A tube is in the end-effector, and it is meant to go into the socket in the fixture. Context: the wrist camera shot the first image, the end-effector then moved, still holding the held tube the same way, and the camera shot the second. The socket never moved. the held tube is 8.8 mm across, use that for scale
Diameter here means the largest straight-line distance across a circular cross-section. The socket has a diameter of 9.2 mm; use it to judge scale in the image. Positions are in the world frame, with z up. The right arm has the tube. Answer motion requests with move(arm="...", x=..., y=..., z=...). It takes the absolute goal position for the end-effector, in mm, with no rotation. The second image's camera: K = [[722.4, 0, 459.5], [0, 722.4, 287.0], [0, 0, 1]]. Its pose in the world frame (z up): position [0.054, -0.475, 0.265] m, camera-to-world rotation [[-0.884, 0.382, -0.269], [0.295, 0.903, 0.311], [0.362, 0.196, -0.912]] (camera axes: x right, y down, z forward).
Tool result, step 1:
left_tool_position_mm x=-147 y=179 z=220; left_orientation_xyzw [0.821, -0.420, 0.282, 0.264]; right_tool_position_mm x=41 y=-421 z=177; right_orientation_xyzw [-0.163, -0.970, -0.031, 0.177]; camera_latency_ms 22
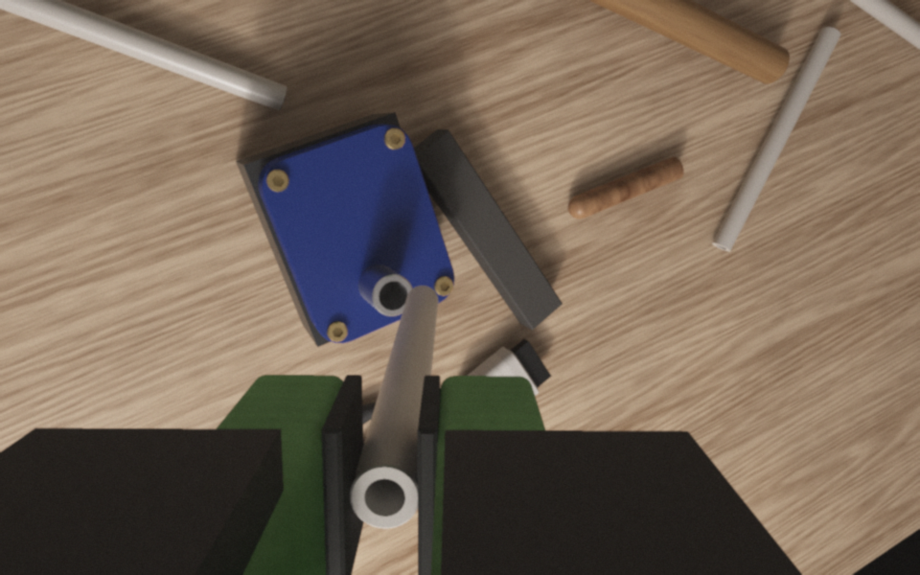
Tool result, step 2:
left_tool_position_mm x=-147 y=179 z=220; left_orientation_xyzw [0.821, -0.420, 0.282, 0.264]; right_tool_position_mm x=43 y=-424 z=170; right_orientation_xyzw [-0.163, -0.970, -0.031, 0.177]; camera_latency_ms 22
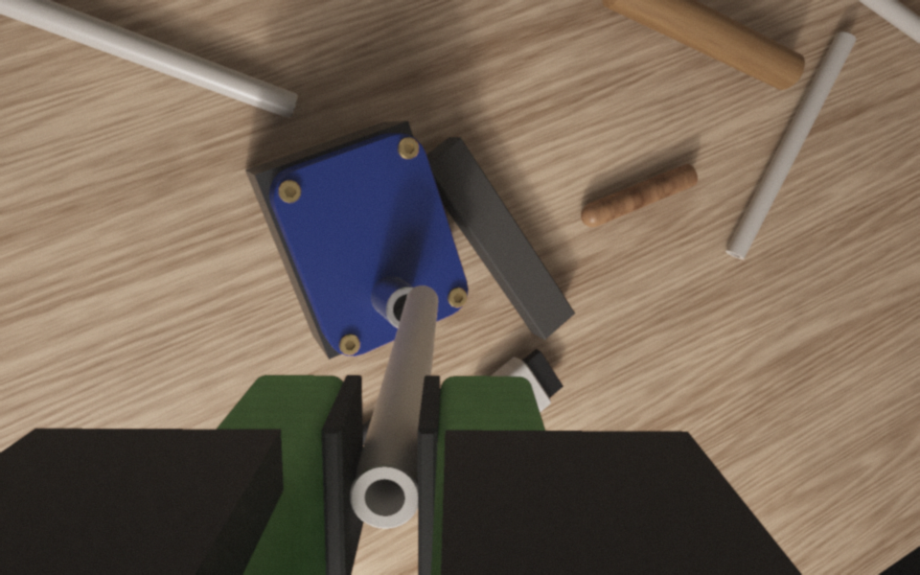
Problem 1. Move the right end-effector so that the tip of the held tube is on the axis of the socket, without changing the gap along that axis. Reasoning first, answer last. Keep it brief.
Now at x=43 y=-424 z=170
Move by x=1 y=6 z=0
x: 43 + 1 = 44
y: -424 + 6 = -418
z: 170 + 0 = 170
So: move(arm="right", x=44, y=-418, z=170)
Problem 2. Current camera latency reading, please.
22 ms
